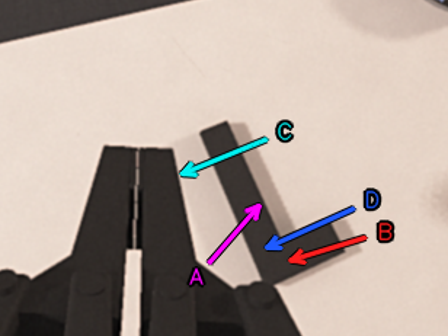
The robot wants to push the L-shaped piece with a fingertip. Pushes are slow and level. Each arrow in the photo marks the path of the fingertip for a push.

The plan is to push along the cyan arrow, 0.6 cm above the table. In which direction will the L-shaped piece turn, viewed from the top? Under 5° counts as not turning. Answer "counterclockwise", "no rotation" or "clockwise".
counterclockwise
